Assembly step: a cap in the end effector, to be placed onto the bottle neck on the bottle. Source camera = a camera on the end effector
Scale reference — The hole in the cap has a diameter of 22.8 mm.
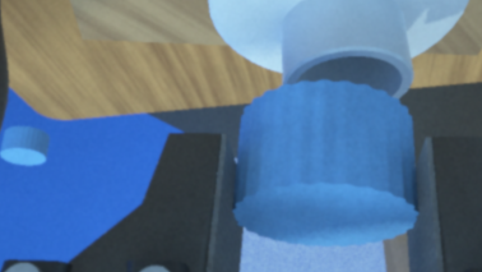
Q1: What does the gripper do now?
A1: Tilt the cap's rear end 5 deg to the right, pivoting on its leading end. Shift the cap 4.2 mm to the right. Then push it straight on.

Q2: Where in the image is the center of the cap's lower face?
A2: (326, 126)

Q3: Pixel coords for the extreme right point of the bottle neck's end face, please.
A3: (411, 80)

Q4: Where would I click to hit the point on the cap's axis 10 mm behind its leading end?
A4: (325, 184)

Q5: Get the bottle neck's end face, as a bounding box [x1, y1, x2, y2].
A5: [285, 50, 411, 115]

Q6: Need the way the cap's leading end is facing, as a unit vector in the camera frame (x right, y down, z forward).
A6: [0.03, -0.87, 0.50]

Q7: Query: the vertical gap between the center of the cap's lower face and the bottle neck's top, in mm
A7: 7.2 mm

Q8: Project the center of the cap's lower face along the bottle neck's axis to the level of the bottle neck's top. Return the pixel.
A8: (322, 87)
